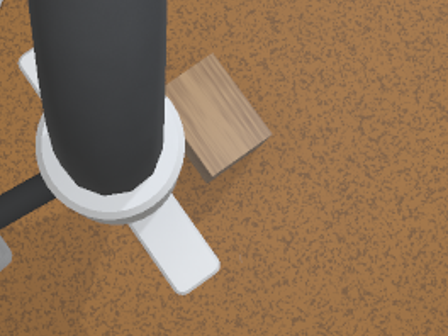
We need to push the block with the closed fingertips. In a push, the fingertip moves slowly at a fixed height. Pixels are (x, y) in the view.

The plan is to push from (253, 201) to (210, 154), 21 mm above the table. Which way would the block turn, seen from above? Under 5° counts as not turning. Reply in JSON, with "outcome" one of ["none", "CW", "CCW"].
{"outcome": "CW"}
